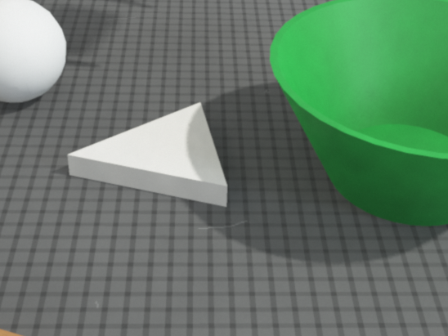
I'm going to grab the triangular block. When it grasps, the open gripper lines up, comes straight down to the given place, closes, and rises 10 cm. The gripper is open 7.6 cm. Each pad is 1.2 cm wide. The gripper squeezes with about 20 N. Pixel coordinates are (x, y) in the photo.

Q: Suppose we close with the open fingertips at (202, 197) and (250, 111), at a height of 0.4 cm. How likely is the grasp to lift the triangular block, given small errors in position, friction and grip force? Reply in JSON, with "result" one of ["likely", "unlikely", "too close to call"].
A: {"result": "too close to call"}
